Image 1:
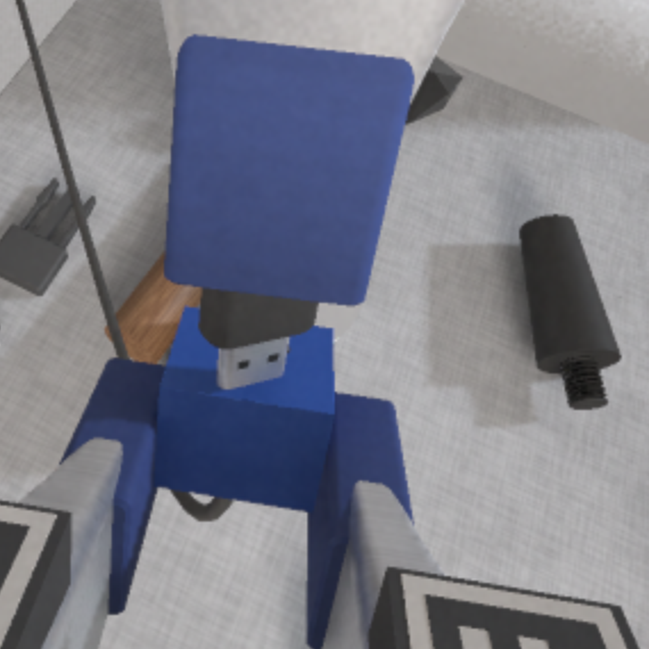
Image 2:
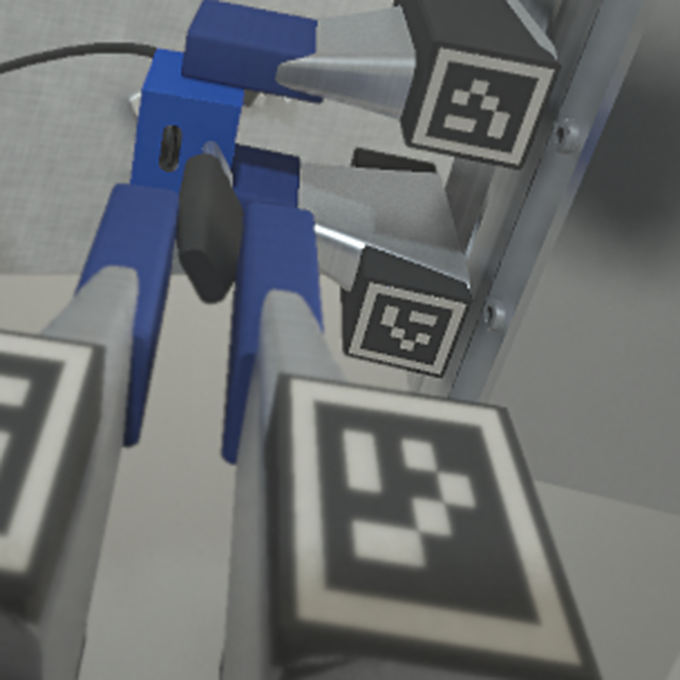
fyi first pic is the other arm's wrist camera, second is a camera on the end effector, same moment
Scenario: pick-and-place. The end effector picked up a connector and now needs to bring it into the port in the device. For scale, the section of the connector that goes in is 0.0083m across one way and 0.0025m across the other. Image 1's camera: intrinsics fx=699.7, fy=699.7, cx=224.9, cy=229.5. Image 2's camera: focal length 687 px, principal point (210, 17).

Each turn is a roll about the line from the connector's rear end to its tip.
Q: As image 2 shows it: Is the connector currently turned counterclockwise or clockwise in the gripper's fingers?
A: counterclockwise

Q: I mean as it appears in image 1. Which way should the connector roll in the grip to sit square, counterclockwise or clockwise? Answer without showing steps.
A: clockwise
